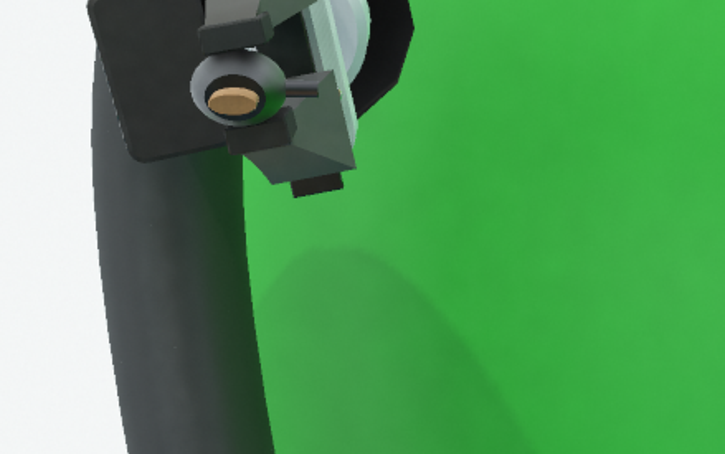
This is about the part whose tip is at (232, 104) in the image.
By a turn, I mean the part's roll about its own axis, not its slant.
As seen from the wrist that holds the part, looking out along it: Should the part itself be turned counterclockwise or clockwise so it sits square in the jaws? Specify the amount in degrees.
clockwise, 11.3°
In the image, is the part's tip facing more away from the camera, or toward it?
toward
